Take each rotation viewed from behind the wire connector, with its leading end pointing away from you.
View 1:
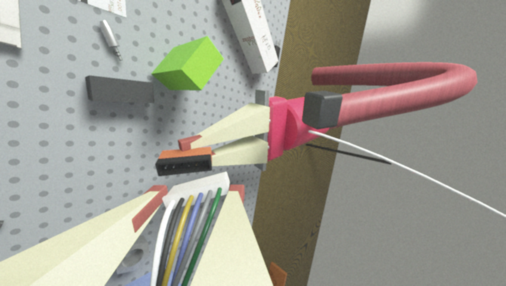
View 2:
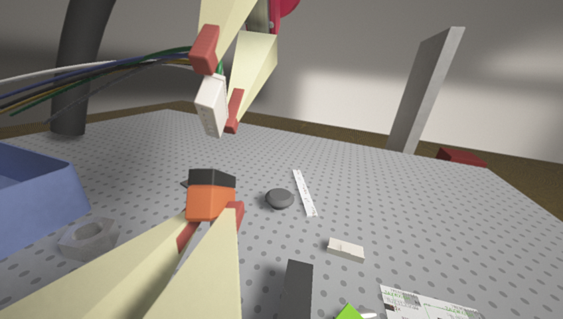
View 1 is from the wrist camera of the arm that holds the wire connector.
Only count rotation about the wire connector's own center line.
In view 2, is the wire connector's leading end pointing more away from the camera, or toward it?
toward
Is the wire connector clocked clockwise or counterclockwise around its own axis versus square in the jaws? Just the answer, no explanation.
counterclockwise
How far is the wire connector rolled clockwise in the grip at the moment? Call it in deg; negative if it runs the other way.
-13
